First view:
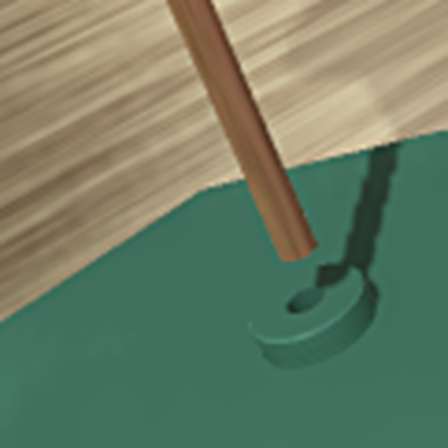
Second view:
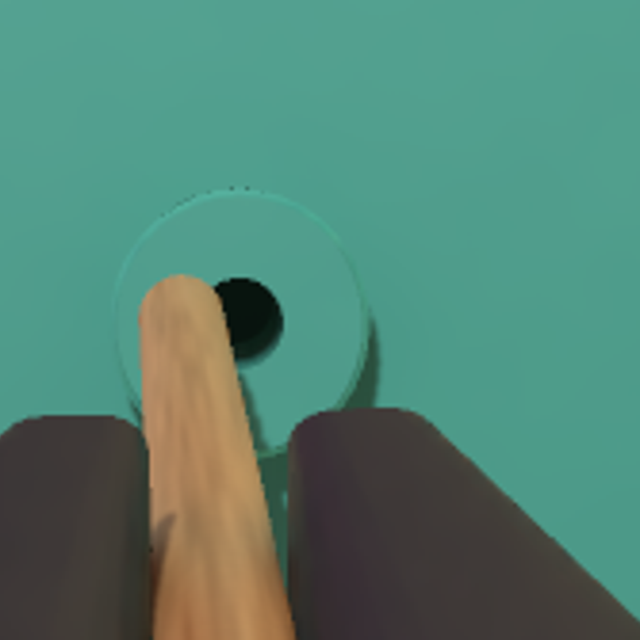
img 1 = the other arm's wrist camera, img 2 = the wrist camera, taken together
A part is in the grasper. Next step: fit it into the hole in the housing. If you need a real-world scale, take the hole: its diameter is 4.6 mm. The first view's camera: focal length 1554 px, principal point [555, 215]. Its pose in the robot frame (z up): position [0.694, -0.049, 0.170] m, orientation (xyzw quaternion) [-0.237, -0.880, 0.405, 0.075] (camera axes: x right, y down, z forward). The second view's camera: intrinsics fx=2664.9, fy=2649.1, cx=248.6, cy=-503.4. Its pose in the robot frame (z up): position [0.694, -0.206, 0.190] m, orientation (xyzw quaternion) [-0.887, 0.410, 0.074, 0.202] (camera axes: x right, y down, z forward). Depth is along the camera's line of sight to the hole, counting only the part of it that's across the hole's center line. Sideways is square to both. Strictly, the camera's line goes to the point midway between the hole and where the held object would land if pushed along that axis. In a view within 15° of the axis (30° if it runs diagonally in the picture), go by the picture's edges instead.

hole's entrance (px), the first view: [305, 299]
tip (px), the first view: [299, 251]
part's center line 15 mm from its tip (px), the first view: [243, 125]
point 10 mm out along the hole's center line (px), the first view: [266, 227]
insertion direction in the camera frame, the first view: [0.33, 0.80, 0.51]
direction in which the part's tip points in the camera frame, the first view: [0.32, 0.87, 0.39]
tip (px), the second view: [181, 318]
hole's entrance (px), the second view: [239, 323]
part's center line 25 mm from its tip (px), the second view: [195, 429]
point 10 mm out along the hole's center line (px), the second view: [241, 331]
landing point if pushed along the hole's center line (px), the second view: [182, 313]
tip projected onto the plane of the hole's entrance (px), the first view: [325, 301]
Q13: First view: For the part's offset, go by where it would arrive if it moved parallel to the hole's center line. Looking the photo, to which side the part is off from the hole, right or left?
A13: Right
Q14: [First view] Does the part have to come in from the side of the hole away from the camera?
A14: No
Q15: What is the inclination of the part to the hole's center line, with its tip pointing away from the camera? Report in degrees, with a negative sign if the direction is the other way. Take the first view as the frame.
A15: -7
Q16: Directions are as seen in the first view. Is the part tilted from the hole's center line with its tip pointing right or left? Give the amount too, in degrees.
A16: 4° left
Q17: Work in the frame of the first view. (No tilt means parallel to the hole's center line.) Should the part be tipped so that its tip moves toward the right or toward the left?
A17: Its tip should move toward the right.
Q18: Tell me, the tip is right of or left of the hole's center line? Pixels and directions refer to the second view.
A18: left
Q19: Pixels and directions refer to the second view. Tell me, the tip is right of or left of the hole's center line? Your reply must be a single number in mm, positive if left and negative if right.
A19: 3
